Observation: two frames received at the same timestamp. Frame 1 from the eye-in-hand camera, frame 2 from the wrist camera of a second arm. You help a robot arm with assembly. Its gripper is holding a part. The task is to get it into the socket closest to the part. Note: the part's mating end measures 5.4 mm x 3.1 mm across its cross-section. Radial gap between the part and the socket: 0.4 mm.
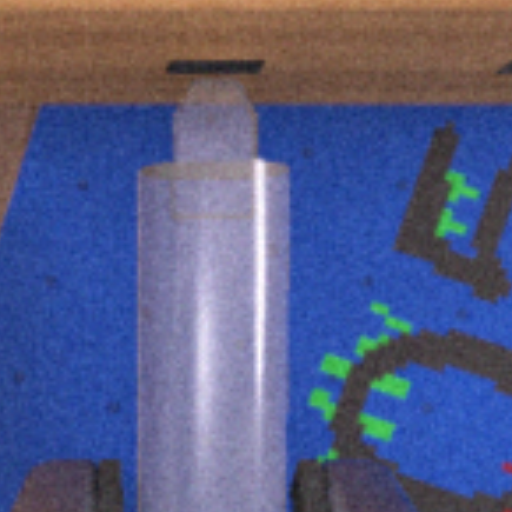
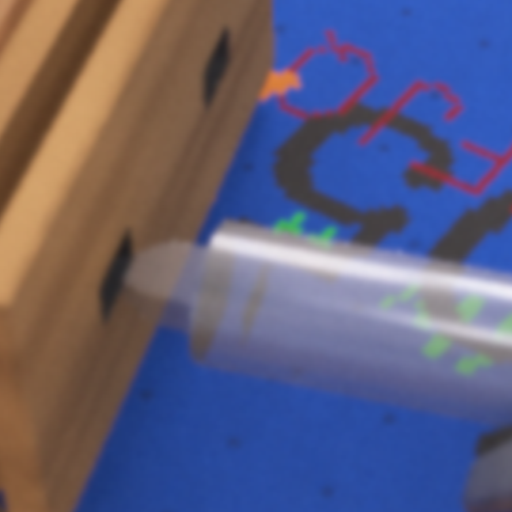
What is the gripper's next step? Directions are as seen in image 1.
It's lined up and straight, so slide it straight in.
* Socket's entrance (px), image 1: (214, 67)
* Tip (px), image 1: (214, 83)
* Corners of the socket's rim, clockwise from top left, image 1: (170, 59), (265, 59), (257, 74), (166, 74)
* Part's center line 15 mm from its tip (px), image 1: (212, 310)
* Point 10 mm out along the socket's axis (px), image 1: (213, 219)
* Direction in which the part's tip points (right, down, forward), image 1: [0.00, -1.00, -0.09]
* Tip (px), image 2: (131, 276)
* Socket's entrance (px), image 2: (116, 275)
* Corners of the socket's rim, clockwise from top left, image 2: (129, 223), (134, 263), (103, 327), (98, 287)
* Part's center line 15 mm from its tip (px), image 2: (346, 318)
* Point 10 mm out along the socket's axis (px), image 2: (258, 303)
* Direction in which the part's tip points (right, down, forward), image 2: [-0.96, -0.20, 0.20]
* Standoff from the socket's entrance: 0.11 cm
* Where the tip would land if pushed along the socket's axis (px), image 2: (116, 273)
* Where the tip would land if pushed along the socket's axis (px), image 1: (214, 66)
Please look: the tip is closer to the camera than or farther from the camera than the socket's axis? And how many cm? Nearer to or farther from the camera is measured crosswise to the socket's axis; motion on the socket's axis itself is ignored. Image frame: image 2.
0.02 cm closer
